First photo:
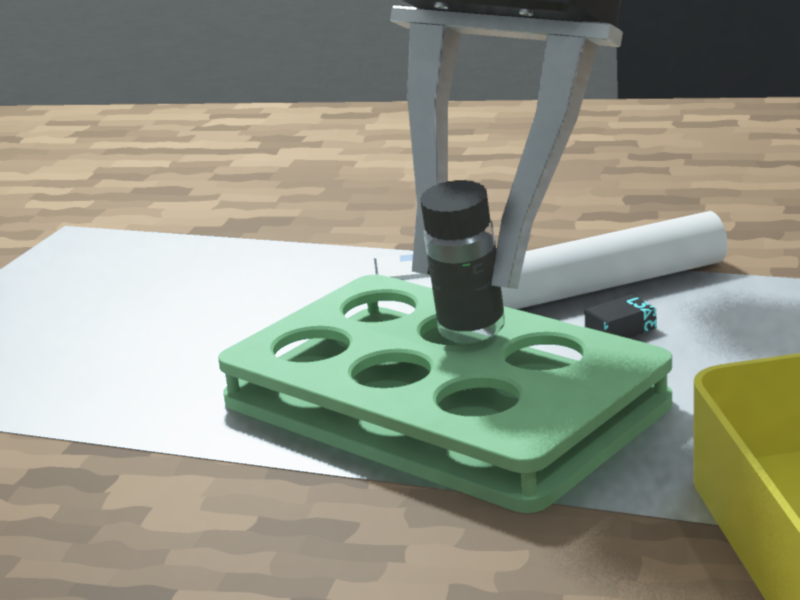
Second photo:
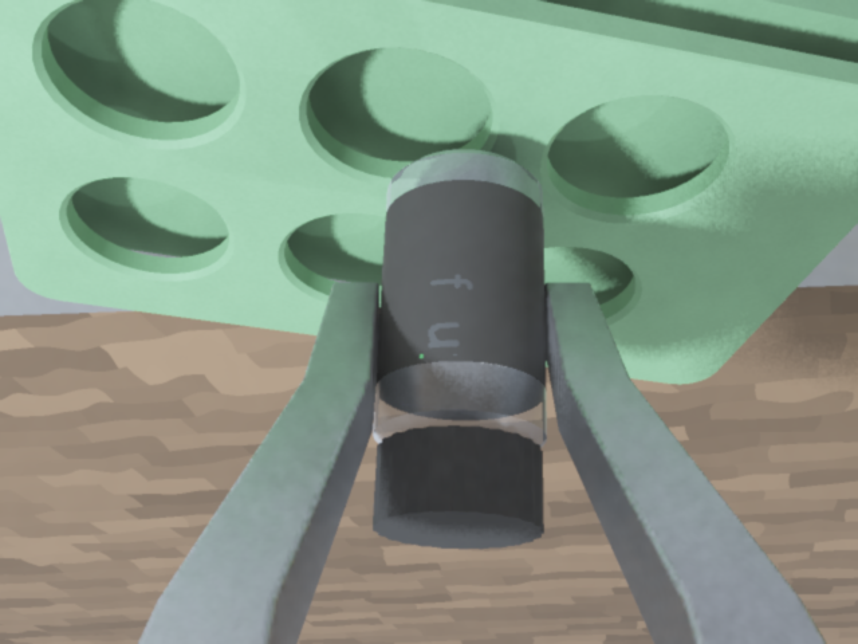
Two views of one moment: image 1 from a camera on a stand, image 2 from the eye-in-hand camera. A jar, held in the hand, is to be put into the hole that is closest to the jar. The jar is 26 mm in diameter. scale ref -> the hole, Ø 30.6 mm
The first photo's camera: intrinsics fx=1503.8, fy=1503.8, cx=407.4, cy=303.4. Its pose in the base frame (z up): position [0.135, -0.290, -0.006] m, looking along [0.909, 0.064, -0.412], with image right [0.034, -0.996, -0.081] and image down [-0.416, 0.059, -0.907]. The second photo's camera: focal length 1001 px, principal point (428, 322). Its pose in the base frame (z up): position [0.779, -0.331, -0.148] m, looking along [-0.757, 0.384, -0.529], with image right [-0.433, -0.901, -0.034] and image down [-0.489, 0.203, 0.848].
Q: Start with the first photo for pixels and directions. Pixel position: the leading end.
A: (472, 328)
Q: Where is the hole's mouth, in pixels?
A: (457, 326)
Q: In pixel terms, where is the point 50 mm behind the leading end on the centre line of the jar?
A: (456, 214)
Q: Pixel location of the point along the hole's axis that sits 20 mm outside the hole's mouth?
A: (454, 280)
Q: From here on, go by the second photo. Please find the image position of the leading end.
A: (465, 186)
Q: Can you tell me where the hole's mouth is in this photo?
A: (399, 123)
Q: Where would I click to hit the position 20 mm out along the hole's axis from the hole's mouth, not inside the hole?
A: (392, 220)
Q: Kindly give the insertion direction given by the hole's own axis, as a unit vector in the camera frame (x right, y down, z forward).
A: [0.03, -0.85, 0.53]
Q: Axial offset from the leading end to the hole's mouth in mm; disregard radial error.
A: 5.3 mm
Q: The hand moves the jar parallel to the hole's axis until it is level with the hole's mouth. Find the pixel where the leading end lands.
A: (465, 162)
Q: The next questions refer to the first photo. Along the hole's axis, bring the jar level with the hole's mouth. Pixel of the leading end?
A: (473, 340)
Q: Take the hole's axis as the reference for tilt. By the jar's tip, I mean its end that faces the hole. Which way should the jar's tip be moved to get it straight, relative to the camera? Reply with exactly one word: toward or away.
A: toward
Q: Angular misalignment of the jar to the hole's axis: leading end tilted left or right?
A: Right
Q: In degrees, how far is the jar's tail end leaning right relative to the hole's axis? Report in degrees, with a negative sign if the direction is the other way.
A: -3.5
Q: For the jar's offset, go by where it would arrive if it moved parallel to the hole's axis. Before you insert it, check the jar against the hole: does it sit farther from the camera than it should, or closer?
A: Closer
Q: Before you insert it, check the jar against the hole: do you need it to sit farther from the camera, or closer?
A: Farther
